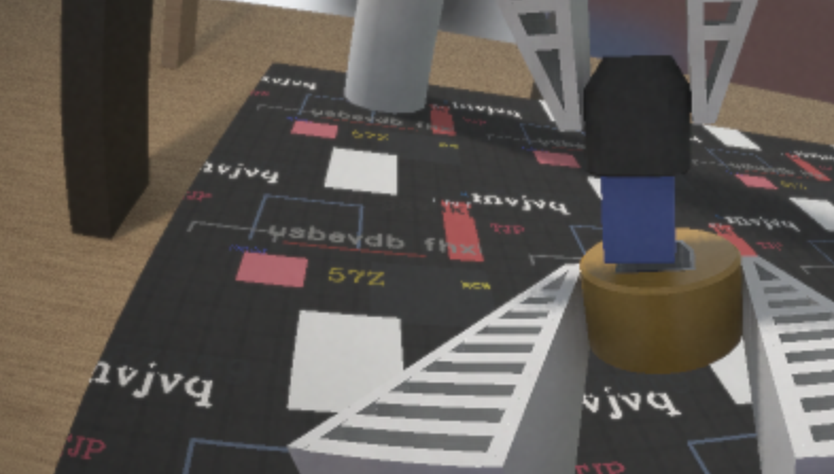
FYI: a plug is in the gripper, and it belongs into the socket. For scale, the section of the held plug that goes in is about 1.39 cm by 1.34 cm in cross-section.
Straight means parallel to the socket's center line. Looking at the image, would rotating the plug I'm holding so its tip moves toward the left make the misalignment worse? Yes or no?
Yes
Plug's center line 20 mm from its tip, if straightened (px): [634, 155]

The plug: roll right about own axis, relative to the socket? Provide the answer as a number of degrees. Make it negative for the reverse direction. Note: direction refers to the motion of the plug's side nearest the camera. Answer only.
-1

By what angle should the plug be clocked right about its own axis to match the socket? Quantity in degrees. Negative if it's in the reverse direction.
1
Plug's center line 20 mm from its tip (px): [639, 153]
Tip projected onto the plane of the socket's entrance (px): [642, 262]
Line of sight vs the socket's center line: 67°
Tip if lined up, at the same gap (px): [655, 246]
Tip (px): [641, 252]
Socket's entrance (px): [656, 255]

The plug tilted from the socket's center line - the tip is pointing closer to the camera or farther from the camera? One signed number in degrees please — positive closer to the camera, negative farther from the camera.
4

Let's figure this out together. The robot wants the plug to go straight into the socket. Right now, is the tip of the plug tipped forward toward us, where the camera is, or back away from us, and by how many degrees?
Forward toward us, 4 degrees.
